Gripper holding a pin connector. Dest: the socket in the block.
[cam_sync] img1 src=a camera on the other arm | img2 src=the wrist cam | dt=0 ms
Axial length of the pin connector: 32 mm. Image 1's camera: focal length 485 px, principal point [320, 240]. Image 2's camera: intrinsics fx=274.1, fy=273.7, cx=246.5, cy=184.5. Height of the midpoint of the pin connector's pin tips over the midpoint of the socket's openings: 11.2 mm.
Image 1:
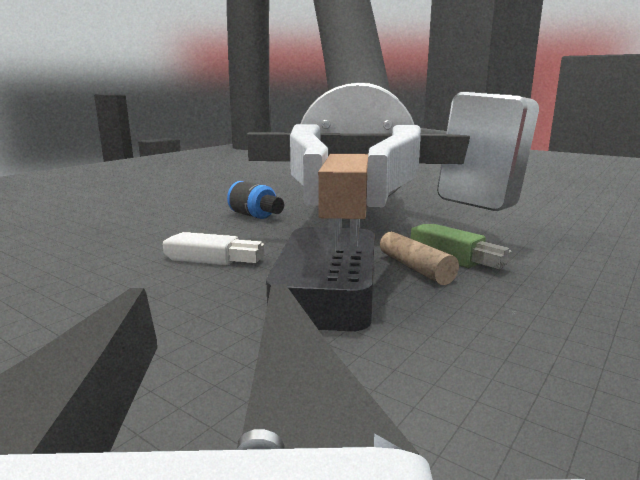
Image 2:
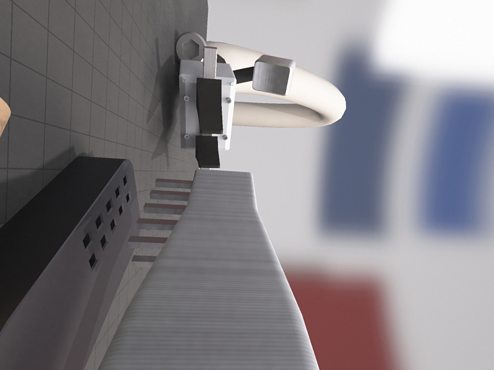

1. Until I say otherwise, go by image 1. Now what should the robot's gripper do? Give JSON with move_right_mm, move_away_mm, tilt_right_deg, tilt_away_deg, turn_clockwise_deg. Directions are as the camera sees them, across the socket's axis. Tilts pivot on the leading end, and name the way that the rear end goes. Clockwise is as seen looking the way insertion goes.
{"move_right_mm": 0.1, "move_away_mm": 0.4, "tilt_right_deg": 0, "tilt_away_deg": 0, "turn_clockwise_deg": 0}
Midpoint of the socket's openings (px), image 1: [345, 264]
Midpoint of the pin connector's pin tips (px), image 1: [345, 239]
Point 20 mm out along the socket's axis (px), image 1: [346, 218]
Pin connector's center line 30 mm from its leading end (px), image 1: [346, 166]
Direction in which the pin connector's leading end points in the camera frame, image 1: [0.01, 0.95, 0.32]
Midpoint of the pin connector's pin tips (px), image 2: [145, 217]
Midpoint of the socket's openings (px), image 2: [111, 215]
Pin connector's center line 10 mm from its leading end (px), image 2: [175, 218]
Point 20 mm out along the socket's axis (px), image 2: [171, 218]
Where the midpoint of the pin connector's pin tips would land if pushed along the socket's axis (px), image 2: [112, 215]
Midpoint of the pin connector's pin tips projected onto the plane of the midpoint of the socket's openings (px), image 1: [345, 264]
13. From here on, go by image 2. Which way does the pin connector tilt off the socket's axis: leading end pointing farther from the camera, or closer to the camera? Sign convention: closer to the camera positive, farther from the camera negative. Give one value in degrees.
0
